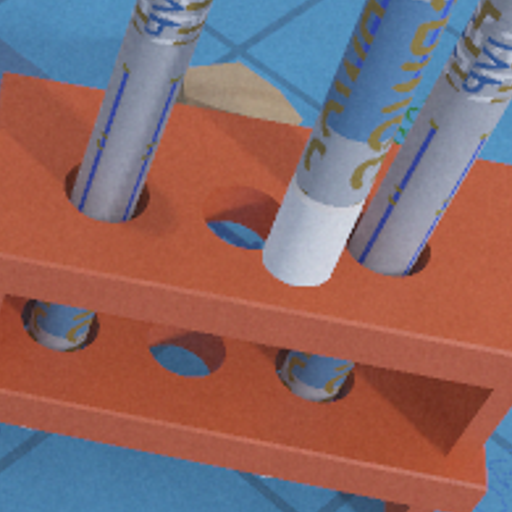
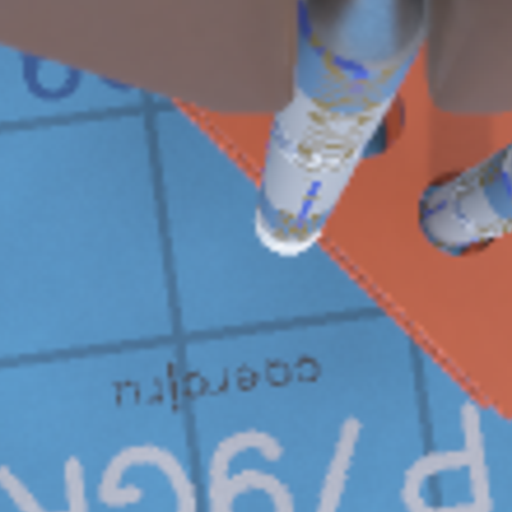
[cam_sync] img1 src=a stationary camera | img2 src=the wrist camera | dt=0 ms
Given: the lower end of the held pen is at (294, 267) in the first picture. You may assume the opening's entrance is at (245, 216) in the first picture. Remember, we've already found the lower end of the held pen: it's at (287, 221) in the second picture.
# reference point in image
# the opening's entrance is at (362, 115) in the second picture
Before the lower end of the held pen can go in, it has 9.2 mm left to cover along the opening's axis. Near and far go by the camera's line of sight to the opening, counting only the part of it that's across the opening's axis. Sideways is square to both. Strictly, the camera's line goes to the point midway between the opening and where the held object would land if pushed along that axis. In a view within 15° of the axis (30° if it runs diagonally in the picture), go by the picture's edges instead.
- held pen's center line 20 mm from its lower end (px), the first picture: (356, 124)
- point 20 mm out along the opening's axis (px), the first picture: (303, 90)
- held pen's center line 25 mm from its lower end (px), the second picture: (297, 195)
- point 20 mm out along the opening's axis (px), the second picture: (372, 96)
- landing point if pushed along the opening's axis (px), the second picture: (286, 225)
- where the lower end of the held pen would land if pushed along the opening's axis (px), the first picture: (266, 321)

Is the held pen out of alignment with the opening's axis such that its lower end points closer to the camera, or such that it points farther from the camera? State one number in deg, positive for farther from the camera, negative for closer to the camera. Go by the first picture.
-3

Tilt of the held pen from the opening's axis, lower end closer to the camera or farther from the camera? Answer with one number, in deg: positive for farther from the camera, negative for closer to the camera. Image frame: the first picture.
-3

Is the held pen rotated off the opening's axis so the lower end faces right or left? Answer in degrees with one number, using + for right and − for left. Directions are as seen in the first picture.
2

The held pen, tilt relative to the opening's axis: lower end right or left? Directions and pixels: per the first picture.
right

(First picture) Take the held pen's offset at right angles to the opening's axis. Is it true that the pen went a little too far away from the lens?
No

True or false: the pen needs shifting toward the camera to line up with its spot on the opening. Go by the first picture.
False

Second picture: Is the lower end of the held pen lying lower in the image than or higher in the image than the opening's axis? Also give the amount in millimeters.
13 mm lower

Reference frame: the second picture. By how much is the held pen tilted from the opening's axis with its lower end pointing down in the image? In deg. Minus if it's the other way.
3
